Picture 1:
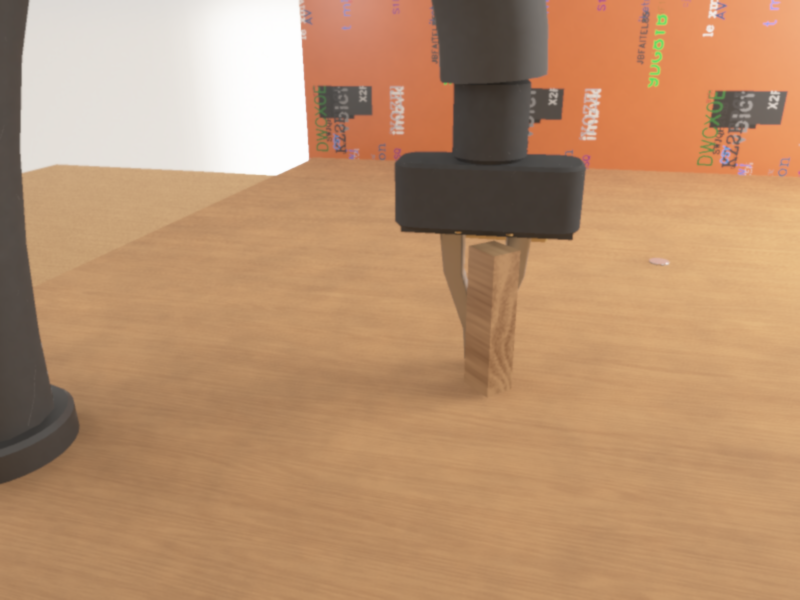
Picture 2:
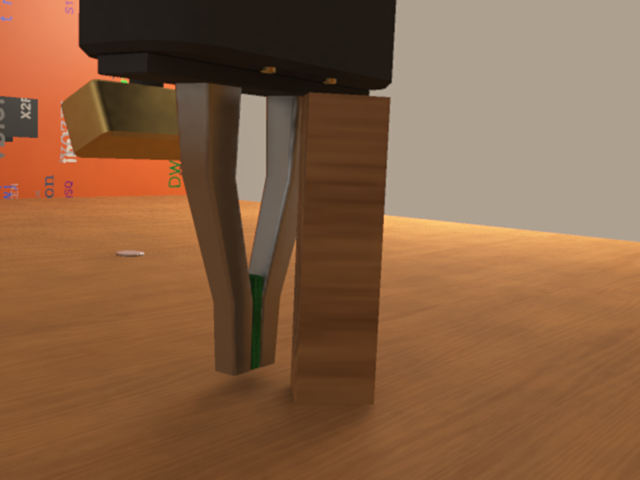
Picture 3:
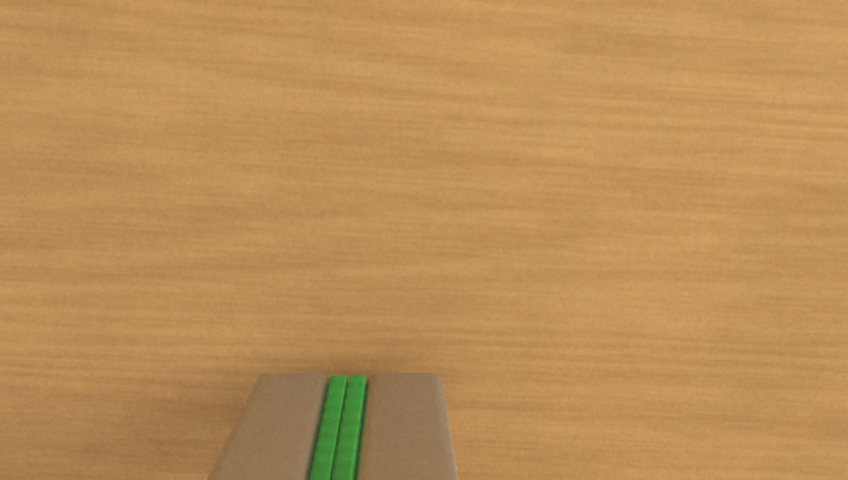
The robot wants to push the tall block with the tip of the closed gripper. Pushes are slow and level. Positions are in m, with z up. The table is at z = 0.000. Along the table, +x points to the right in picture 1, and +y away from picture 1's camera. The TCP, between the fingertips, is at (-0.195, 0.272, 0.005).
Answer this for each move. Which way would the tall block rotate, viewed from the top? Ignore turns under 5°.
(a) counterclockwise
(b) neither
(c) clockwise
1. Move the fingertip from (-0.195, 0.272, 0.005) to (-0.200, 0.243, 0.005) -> a
